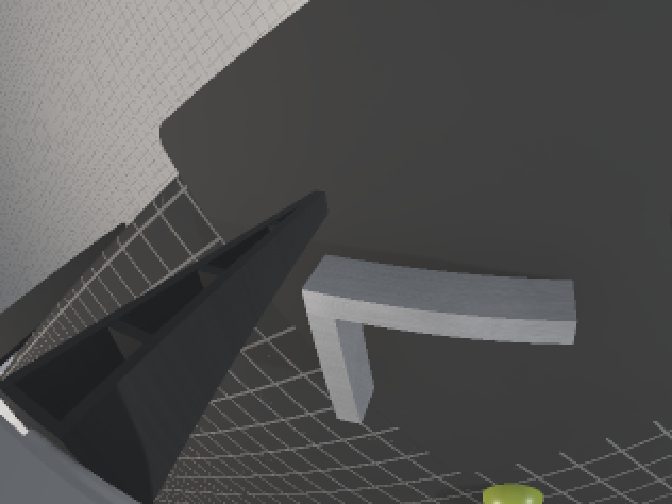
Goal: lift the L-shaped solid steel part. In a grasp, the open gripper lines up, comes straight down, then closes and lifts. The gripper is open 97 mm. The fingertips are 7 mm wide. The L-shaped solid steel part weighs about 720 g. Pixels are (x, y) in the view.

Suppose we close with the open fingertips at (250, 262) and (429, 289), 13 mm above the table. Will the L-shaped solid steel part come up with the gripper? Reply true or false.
false
